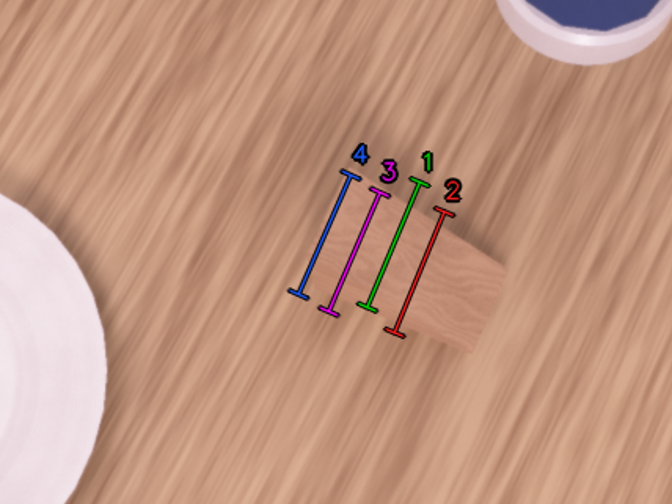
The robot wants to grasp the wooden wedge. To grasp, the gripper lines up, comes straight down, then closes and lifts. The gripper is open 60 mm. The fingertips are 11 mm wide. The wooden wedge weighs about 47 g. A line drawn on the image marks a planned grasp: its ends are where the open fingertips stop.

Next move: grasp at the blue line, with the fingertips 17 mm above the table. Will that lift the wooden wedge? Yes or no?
Yes
